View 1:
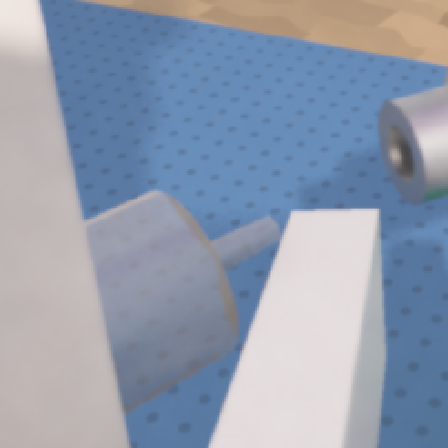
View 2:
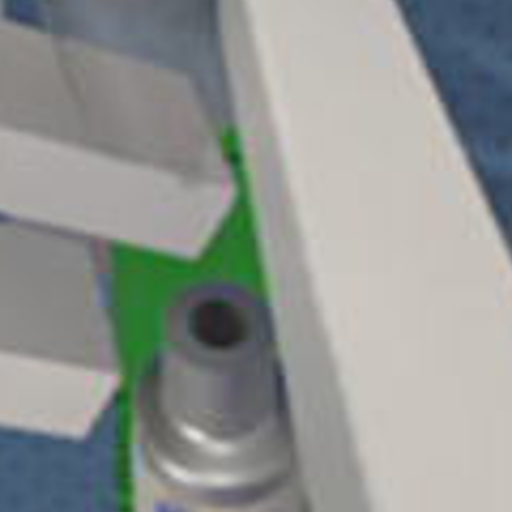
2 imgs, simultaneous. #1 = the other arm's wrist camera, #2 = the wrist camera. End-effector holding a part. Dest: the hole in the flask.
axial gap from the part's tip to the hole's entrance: 21 mm
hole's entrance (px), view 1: (400, 153)
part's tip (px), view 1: (272, 228)
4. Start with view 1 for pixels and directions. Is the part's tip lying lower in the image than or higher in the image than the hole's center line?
lower
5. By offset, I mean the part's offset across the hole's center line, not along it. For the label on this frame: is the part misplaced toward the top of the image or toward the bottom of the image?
Bottom
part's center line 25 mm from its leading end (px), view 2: (139, 25)
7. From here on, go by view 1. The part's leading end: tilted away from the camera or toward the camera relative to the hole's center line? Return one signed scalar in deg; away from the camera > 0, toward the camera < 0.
12.9
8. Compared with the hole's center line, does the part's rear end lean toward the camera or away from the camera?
toward
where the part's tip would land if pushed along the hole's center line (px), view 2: (192, 306)
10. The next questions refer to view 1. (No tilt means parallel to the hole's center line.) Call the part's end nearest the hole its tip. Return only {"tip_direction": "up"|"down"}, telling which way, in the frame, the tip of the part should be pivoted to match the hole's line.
{"tip_direction": "down"}
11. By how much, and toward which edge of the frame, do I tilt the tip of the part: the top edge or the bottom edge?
8.5° toward the bottom edge
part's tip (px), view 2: (192, 180)
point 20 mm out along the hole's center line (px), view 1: (267, 195)
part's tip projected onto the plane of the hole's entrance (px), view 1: (411, 182)
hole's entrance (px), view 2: (218, 323)
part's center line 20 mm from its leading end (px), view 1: (134, 300)
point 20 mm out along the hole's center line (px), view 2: (219, 200)
